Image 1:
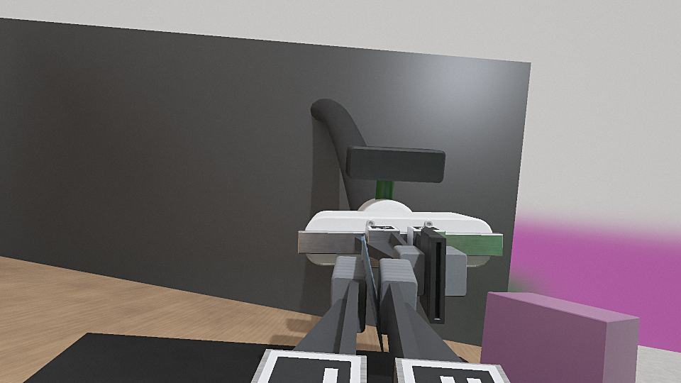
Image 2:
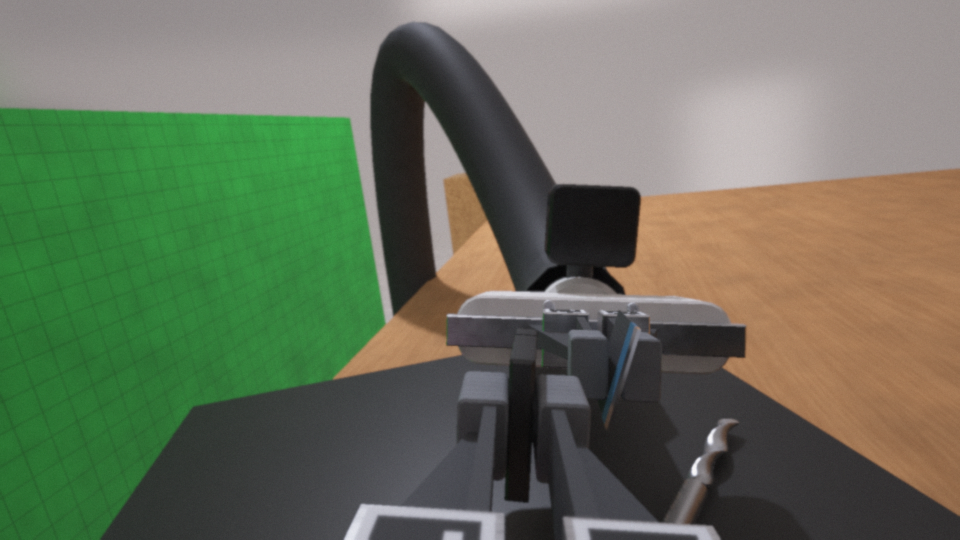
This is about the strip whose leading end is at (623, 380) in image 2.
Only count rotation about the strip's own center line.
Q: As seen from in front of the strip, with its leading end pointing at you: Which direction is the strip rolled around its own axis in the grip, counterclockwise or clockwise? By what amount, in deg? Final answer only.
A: Clockwise, 14°
